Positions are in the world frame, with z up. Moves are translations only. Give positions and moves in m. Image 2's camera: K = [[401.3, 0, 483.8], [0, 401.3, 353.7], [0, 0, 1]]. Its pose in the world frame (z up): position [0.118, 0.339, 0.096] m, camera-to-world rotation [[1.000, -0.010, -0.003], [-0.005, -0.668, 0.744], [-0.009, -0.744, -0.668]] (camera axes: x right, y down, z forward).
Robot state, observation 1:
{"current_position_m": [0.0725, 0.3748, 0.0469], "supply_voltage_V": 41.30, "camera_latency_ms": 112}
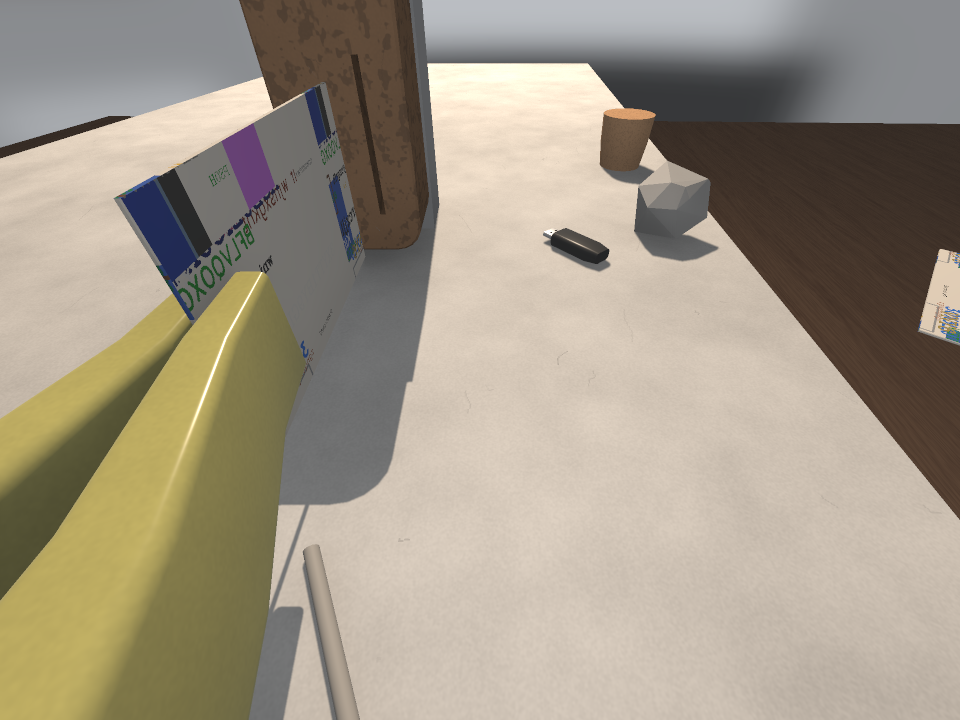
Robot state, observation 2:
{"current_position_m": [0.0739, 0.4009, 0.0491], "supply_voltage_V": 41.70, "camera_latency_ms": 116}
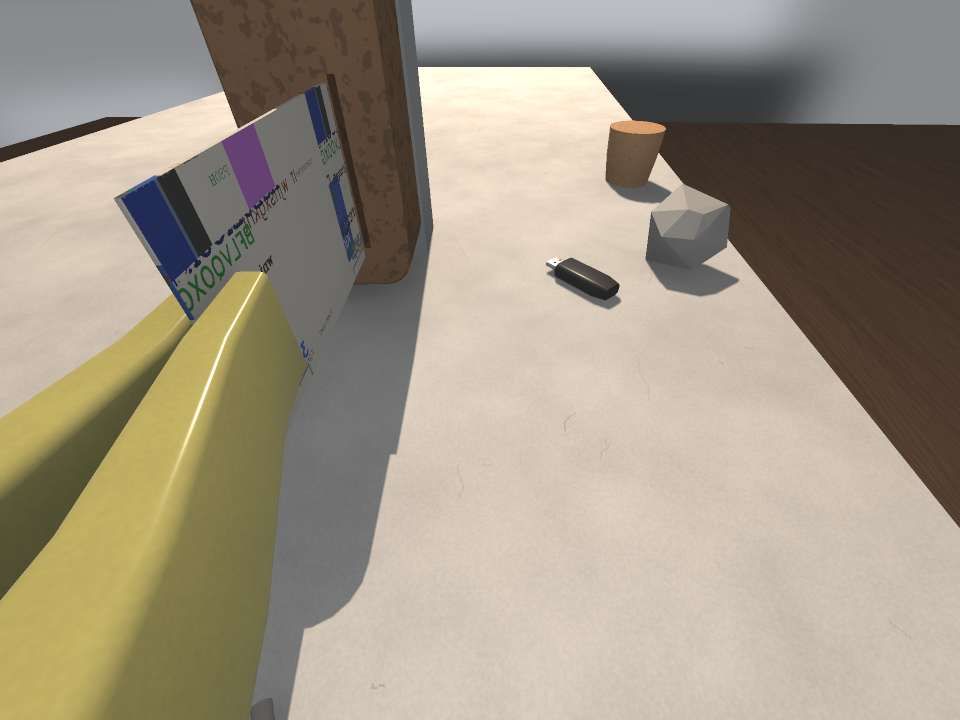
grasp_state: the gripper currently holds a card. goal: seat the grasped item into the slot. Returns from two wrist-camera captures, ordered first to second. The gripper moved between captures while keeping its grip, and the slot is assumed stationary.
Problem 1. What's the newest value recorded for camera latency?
116 ms
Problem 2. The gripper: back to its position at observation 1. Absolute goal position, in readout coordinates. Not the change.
[0.0725, 0.3748, 0.0469]
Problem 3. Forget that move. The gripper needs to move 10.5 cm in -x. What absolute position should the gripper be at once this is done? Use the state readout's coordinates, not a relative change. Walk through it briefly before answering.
Now at [0.0739, 0.4009, 0.0491]
Move by [-0.1050, 0.0000, 0.0000]
x: 0.0739 - 0.1050 = -0.0311
y: 0.4009 + 0.0000 = 0.4009
z: 0.0491 + 0.0000 = 0.0491
Final answer: [-0.0311, 0.4009, 0.0491]
